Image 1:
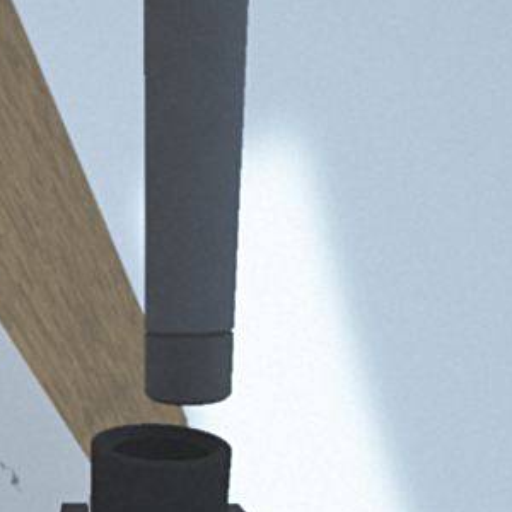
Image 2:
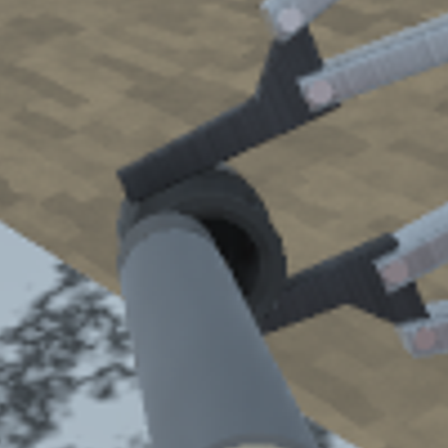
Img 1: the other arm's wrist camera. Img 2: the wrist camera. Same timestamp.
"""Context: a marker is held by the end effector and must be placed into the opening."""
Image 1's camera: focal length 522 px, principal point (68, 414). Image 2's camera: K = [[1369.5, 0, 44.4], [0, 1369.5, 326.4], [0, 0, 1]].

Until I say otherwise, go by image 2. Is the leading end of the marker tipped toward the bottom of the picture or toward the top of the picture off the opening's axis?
up

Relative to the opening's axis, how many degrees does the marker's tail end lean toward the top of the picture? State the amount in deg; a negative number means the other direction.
-2

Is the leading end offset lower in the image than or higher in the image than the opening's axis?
higher

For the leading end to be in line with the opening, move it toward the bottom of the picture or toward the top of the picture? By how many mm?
down, 3.2 mm

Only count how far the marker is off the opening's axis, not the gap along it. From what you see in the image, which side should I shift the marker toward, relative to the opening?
The right

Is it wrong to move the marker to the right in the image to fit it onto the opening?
No

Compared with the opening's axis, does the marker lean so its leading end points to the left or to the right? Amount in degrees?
left, 1°

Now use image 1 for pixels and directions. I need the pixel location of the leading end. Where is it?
(187, 397)

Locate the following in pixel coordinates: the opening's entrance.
(160, 441)

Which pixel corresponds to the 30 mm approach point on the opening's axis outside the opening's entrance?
(167, 292)

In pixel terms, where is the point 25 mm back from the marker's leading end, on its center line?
(189, 276)

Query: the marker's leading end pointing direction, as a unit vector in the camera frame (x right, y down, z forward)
[0.04, 0.97, 0.25]

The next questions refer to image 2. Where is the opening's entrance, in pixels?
(209, 269)

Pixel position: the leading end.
(167, 261)

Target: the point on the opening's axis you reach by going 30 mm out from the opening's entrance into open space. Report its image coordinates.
(227, 307)

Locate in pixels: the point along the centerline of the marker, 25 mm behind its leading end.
(179, 297)

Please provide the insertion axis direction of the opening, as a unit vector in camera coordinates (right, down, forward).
[0.02, -0.25, 0.97]

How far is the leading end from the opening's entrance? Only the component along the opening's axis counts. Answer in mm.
7.9 mm

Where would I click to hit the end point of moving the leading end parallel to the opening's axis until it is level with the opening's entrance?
(164, 252)

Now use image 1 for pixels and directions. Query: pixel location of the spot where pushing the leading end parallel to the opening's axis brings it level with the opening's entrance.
(185, 432)

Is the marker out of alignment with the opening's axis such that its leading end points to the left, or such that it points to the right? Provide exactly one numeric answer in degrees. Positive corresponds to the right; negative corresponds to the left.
+2

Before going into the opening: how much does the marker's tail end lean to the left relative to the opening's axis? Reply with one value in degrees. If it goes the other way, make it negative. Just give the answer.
+2

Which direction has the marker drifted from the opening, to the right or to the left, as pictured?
It has drifted to the right.

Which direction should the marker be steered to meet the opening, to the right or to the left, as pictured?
It should be steered to the left.

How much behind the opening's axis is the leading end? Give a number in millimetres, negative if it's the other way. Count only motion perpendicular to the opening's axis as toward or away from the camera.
+7.7

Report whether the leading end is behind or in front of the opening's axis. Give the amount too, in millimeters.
behind, 7.7 mm
